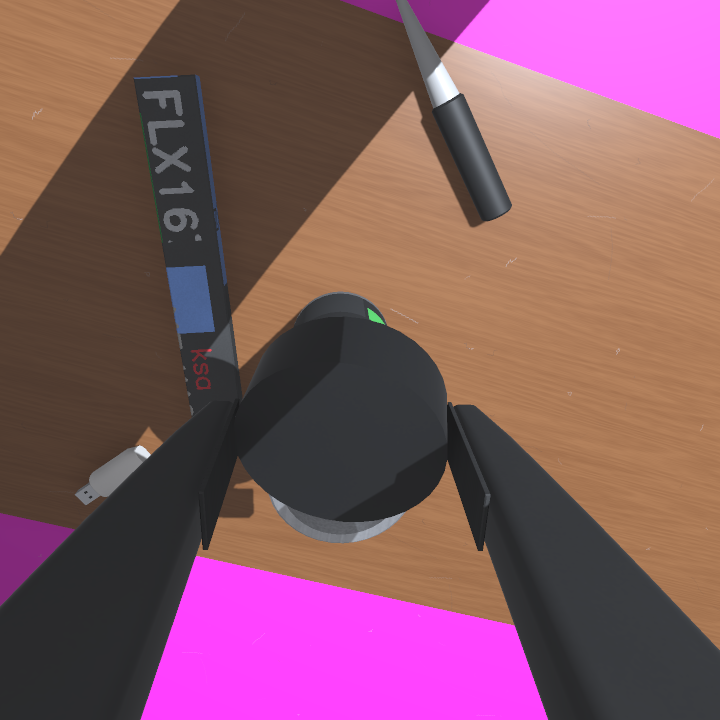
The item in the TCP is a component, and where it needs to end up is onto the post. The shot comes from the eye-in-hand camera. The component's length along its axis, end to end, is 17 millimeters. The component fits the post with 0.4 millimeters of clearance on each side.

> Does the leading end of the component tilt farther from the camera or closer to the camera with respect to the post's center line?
Closer

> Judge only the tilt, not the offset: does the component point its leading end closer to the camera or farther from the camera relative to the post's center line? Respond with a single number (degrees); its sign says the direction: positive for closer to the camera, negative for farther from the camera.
14

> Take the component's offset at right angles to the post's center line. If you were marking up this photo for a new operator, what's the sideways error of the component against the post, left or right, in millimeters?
Right, 2 mm

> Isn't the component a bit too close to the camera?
Yes

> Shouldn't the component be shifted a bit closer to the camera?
No

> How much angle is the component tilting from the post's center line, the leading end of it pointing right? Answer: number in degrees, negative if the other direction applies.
9
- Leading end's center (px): [349, 399]
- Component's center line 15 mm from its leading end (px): [340, 442]
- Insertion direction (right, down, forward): [-0.04, -0.36, 0.93]
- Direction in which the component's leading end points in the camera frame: [0.12, -0.56, 0.82]
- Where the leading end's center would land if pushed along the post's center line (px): [348, 375]
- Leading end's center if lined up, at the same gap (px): [342, 516]
